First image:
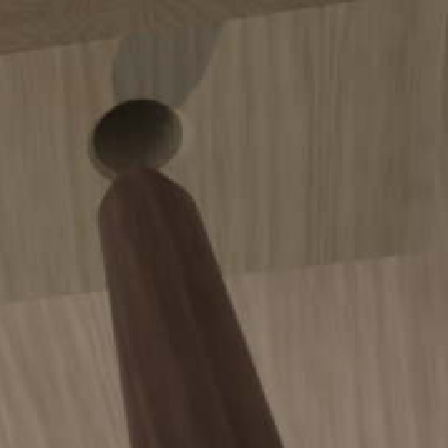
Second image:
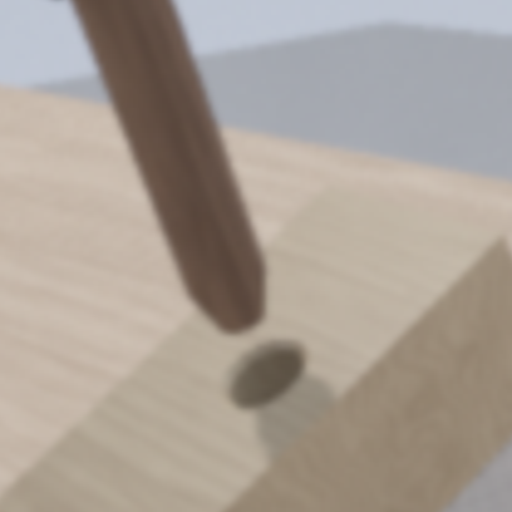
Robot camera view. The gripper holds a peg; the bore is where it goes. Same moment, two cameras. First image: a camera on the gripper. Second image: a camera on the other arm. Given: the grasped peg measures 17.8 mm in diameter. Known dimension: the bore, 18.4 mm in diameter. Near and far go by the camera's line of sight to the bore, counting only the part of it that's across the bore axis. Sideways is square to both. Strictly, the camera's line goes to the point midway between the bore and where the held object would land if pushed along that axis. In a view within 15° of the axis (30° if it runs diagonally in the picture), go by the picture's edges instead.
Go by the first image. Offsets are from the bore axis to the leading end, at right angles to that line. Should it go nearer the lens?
Yes
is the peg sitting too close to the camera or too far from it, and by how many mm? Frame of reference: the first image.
too far from the camera, 1 mm
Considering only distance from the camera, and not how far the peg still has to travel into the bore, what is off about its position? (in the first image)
It is too far from the camera
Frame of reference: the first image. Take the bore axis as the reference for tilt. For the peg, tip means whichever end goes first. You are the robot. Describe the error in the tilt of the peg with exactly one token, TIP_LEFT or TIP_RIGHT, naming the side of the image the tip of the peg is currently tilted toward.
TIP_RIGHT
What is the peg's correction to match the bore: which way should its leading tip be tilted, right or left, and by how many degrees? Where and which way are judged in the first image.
Left, 6.2 degrees
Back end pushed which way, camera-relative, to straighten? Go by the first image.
Away from the camera.
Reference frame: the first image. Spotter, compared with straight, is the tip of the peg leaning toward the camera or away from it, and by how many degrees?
Away from the camera, 8.1°
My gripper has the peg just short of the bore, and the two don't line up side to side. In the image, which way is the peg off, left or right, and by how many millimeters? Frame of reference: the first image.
Left, 4 mm
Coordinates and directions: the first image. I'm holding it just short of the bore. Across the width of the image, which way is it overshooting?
To the left.
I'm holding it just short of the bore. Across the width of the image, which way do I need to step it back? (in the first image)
To the right.
